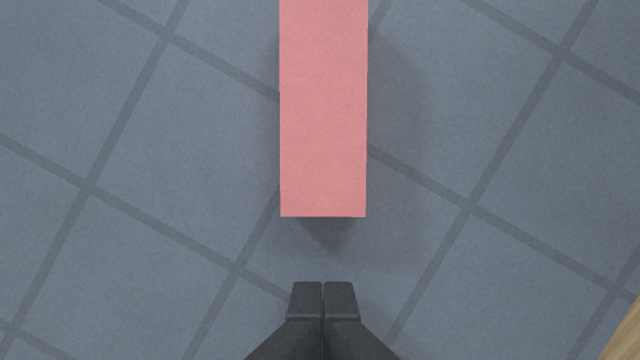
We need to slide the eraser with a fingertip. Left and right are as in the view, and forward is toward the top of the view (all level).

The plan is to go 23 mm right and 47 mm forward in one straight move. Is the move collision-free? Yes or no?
No
